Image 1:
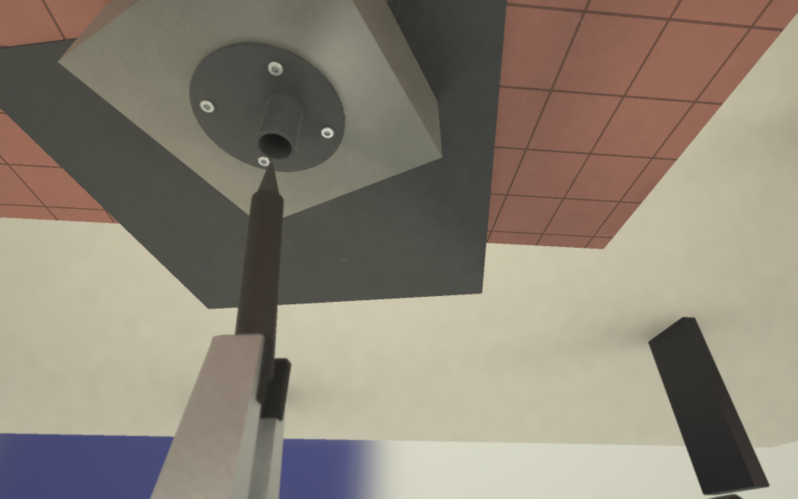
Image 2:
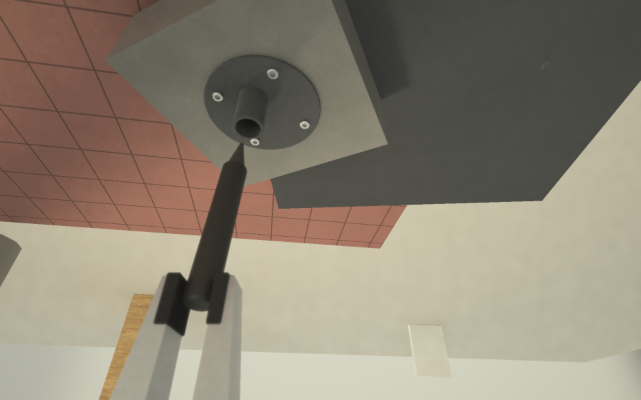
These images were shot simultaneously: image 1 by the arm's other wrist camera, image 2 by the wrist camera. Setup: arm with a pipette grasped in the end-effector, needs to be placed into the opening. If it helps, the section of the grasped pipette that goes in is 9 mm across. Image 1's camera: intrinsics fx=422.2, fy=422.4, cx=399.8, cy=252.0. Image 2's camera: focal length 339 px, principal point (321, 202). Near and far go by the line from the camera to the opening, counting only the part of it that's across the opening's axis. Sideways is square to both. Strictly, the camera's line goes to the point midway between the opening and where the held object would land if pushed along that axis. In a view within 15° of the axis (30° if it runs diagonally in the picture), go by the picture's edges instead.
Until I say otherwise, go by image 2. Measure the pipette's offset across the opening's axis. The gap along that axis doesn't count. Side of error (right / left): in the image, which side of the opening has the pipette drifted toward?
Left
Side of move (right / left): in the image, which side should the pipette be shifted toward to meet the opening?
Right
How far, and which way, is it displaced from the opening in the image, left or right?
2 mm left
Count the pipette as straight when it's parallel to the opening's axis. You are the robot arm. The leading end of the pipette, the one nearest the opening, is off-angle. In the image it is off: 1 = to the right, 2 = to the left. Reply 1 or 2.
1
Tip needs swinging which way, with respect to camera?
Toward the camera.
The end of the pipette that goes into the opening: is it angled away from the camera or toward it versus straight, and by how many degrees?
Away from the camera, 6°
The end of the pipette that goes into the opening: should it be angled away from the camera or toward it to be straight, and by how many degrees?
Toward the camera, 6°
